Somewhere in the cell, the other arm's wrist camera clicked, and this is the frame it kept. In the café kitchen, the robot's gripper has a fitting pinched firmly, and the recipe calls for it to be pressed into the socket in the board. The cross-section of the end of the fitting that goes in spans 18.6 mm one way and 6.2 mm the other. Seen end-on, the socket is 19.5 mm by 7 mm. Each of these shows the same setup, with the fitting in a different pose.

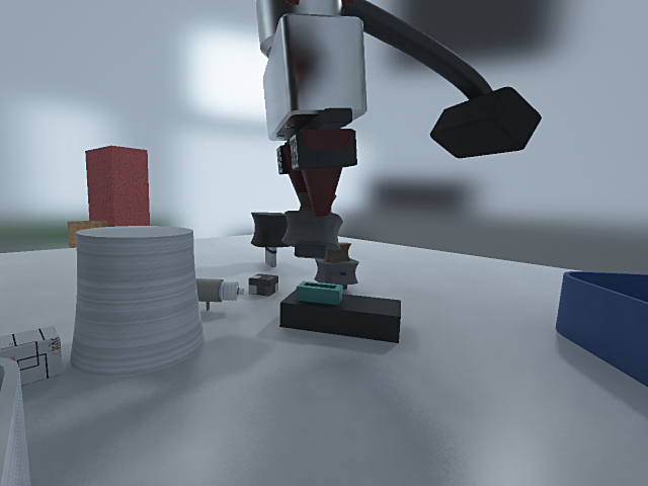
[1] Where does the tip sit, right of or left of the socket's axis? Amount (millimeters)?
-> left, 6.4 mm
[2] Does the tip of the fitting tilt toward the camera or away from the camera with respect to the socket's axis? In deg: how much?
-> toward, 18 deg
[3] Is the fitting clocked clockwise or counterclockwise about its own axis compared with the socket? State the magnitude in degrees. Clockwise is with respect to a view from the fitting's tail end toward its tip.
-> 0 deg
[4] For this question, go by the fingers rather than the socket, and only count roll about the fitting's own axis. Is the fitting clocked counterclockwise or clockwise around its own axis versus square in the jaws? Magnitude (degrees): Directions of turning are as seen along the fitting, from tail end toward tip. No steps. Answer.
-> clockwise, 30 deg
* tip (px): [310, 257]
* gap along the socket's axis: 17.0 mm

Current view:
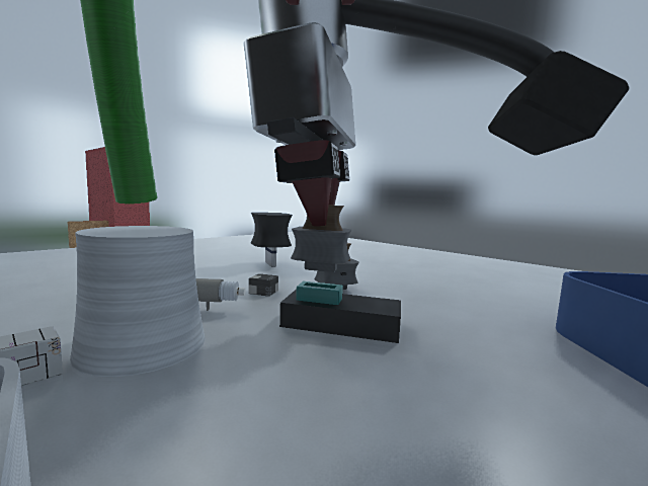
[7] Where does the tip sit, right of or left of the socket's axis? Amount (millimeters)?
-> 0.0 mm
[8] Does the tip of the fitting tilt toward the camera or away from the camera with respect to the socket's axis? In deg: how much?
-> 0 deg
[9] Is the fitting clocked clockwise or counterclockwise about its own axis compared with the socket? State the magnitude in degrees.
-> 0 deg
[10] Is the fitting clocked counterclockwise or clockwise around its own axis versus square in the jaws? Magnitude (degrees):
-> 0 deg
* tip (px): [320, 270]
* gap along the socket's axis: 9.6 mm

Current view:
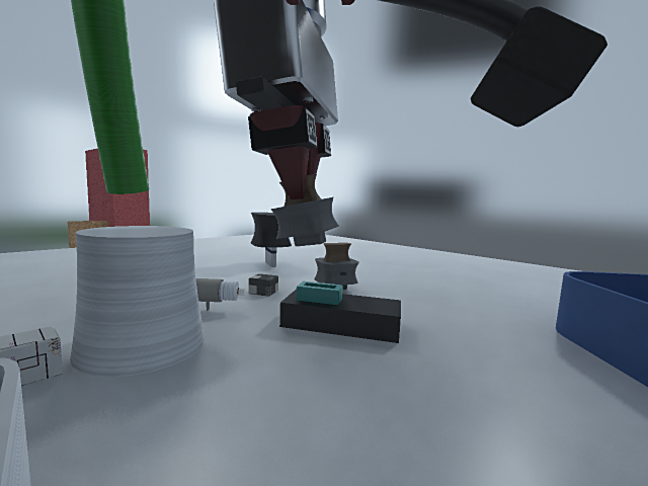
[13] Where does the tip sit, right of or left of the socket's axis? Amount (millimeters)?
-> left, 6.6 mm
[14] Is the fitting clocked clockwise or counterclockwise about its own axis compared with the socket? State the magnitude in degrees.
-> clockwise, 17 deg
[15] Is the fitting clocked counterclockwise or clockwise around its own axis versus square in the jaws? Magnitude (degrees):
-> clockwise, 18 deg
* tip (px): [310, 244]
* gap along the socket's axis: 25.2 mm

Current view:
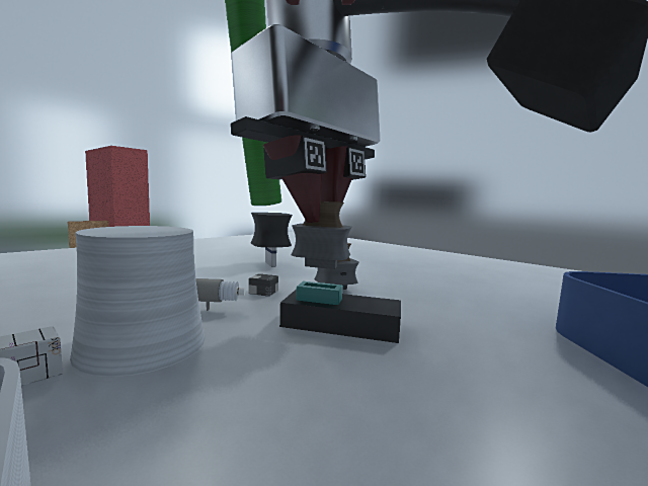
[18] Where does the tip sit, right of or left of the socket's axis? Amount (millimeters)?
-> 0.0 mm
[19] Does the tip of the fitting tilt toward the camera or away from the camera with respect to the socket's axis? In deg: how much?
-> 0 deg
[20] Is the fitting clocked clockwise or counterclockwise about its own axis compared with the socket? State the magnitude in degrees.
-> 0 deg
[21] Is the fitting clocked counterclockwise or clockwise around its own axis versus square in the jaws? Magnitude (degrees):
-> counterclockwise, 27 deg
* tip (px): [320, 266]
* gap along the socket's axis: 11.5 mm

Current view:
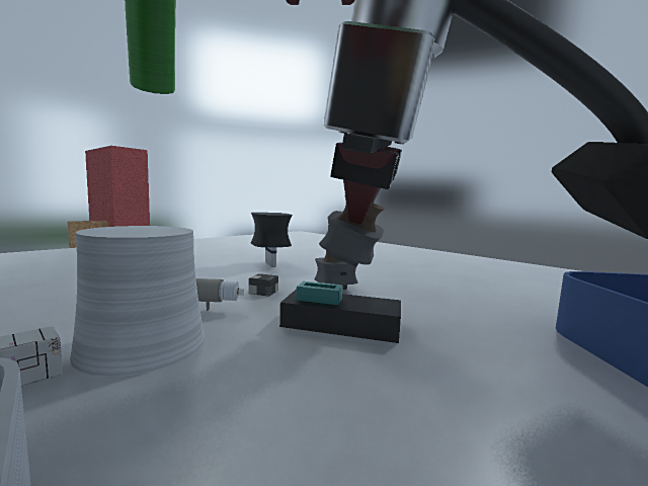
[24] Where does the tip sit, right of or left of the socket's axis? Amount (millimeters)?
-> right, 13.6 mm
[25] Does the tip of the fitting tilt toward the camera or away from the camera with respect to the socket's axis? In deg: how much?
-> away, 14 deg
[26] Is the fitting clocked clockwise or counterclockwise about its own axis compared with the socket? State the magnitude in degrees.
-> 0 deg
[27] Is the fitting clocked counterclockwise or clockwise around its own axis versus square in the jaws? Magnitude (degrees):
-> 0 deg
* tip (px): [343, 259]
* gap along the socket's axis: 15.1 mm
